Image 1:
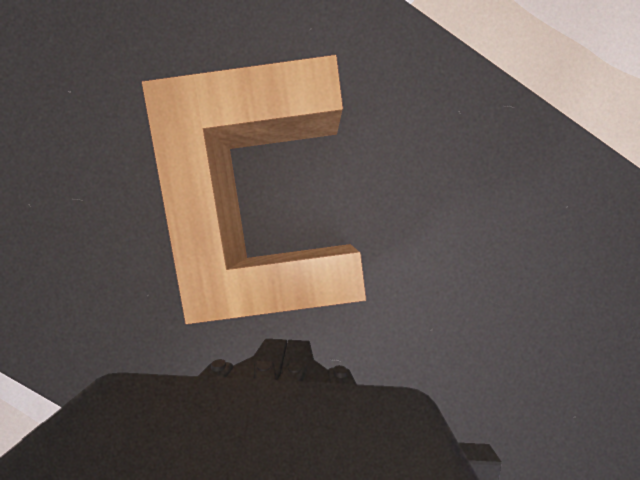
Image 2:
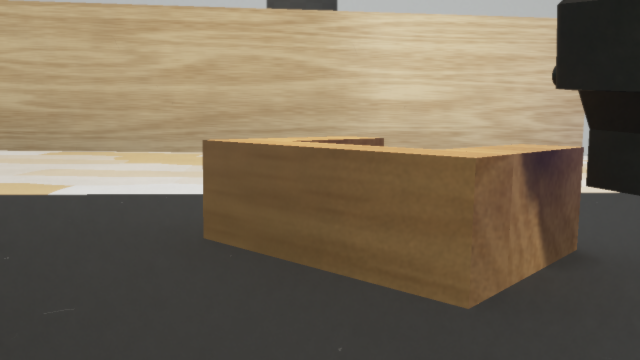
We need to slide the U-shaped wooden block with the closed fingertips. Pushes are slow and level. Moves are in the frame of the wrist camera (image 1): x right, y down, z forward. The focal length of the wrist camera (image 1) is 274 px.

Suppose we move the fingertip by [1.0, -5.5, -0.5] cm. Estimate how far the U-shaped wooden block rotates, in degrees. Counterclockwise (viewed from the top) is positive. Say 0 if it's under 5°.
17

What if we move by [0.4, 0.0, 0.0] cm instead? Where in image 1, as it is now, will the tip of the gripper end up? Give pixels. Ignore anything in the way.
[297, 360]

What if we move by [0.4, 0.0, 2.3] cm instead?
[300, 340]

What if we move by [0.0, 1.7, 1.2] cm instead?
[289, 385]

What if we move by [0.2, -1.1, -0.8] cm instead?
[289, 342]
